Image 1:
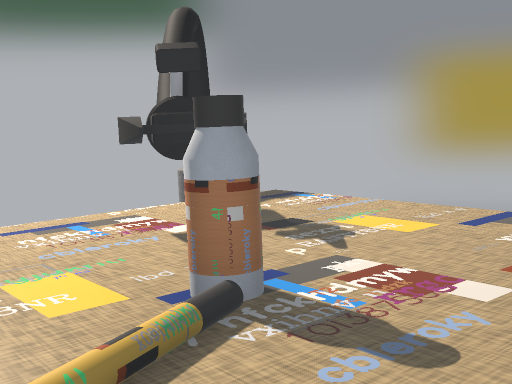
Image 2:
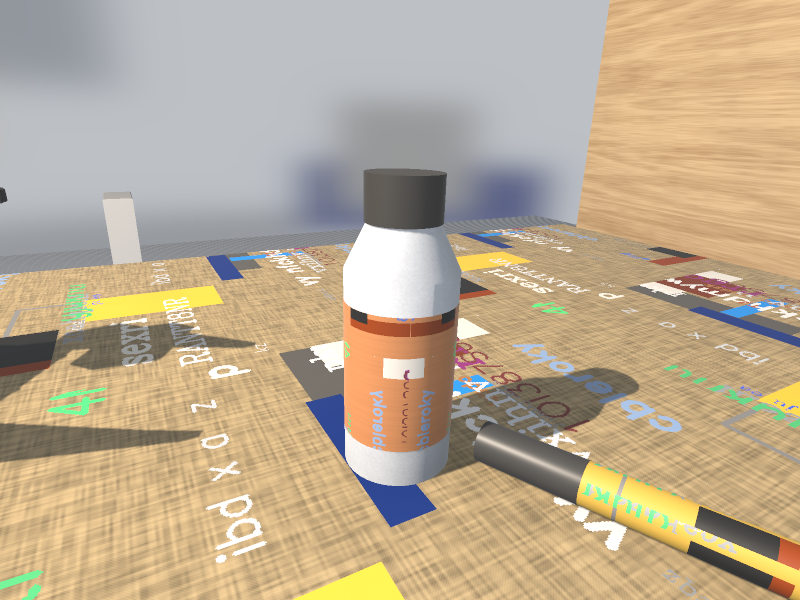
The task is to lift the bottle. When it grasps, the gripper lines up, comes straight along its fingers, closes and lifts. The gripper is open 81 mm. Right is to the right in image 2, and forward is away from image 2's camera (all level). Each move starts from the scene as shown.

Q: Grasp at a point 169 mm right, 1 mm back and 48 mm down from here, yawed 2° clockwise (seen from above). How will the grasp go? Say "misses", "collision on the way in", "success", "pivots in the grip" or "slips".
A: success

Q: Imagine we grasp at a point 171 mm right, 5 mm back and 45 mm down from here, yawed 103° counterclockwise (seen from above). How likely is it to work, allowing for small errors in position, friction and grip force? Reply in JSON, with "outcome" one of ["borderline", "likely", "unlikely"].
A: {"outcome": "borderline"}

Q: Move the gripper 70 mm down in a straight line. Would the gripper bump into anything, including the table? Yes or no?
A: Yes

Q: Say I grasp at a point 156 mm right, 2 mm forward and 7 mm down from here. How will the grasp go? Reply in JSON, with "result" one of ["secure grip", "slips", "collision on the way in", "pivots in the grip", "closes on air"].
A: {"result": "slips"}

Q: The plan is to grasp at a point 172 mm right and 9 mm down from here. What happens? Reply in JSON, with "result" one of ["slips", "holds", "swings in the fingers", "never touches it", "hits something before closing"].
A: {"result": "holds"}

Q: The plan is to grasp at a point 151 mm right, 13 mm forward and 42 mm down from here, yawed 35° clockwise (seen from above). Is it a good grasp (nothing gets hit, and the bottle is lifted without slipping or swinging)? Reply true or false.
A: false

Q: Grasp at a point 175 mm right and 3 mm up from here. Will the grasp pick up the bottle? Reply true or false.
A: true

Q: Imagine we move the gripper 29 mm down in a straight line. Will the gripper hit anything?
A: No

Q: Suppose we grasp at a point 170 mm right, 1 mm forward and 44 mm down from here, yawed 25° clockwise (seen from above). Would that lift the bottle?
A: Yes.

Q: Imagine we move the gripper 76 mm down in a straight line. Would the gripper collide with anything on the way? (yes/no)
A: yes
